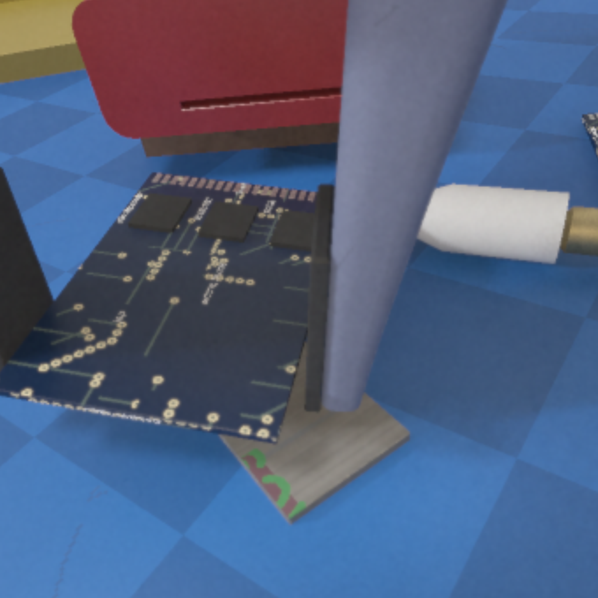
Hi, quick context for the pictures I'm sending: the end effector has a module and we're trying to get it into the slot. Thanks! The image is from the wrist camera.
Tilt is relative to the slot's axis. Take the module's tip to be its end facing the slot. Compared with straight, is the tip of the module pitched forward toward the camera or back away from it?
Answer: The tip is pitched forward toward the camera.

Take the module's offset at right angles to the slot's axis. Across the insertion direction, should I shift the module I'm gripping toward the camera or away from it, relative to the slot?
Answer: I should shift it toward the camera.

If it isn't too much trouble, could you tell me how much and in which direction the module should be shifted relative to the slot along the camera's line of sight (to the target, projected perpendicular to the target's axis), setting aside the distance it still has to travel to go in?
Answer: 5 mm toward the camera

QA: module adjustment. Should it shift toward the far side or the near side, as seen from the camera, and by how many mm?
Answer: Near side, 5 mm

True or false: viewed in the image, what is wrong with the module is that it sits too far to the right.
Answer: True

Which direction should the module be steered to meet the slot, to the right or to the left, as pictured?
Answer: It should be steered to the left.

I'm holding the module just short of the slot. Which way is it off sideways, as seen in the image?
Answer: Right.

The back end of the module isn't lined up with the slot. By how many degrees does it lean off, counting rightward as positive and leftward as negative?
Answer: -6°

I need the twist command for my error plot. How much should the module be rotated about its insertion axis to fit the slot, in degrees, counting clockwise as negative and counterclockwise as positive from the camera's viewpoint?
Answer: 8°
